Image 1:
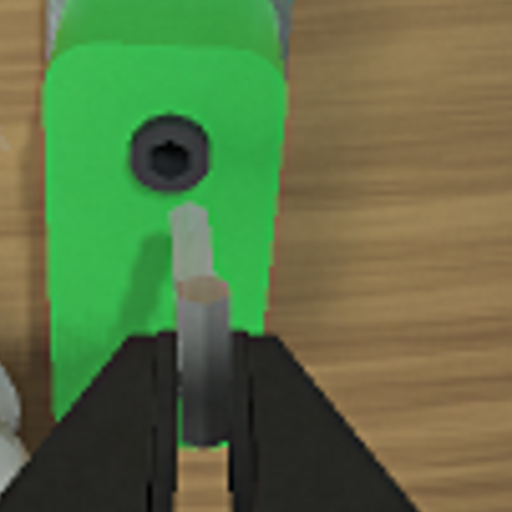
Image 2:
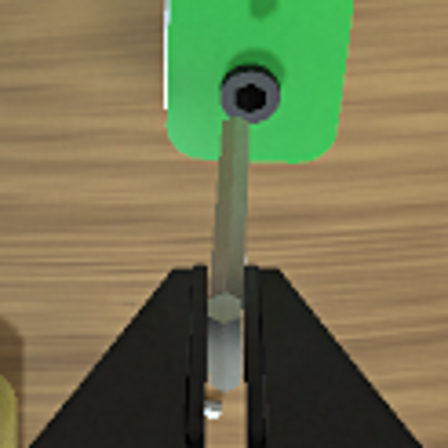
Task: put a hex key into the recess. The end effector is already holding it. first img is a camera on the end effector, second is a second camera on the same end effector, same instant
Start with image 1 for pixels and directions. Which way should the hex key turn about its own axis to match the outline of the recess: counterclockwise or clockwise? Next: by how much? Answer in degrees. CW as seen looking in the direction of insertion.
Unclear from this view: probably between 11° clockwise and 23° counterclockwise. I'd look again from closer, or from another side.
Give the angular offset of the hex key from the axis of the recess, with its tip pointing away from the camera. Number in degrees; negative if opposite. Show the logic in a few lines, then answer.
Tip at (189,218)
30 mm back along its center line: (203,400)
If it were straight, that would be at (185,440)
The difference has a component of 37.0 px closer to the camera
At about 8.84 px/mm, that's 37.0 / 8.84 = 4.2 mm
Its rear end leans asin(4.2 / 30) = 8° that way, so its tip points farther from the camera
Final answer: 8
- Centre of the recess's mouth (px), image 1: (169,160)
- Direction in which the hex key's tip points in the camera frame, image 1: [-0.05, -0.34, 0.94]
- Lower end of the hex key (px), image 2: (236,126)
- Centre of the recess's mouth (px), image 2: (250,98)
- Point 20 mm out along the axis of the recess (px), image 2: (254,181)
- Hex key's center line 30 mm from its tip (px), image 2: (225,309)
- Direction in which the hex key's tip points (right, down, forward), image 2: [0.05, -0.58, 0.81]
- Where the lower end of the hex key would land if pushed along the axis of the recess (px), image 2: (235,92)
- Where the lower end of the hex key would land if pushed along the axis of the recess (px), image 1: (189,168)
